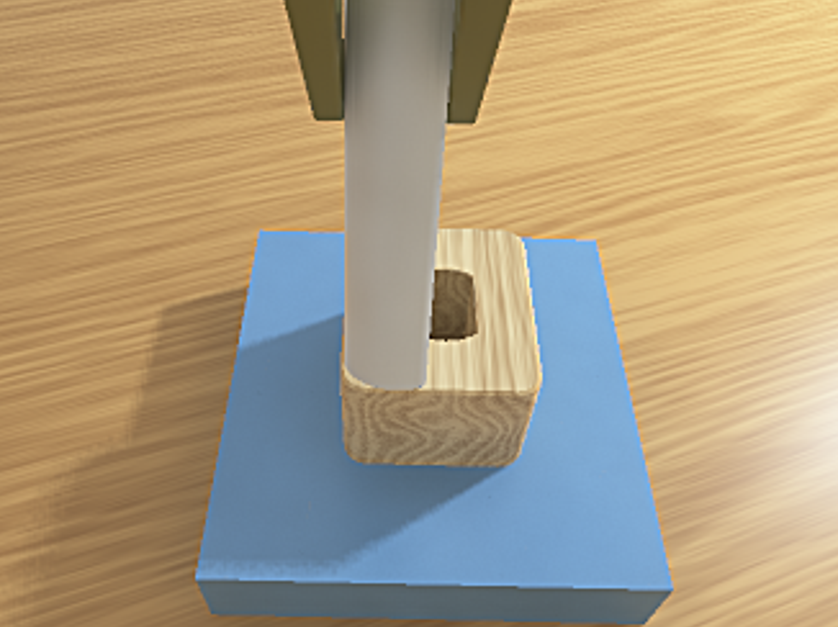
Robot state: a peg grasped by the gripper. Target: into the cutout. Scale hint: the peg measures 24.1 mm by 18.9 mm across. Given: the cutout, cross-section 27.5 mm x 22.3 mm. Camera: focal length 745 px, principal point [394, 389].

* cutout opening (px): [444, 303]
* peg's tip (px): [395, 364]
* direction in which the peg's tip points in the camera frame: [-0.04, 0.82, 0.57]
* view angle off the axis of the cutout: 44°
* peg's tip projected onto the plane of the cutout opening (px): [393, 401]
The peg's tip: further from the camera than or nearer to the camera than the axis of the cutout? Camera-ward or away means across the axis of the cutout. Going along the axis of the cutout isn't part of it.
nearer
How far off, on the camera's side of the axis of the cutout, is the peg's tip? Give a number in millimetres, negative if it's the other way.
36
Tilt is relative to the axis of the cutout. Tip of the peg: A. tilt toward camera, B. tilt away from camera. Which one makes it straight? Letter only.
B
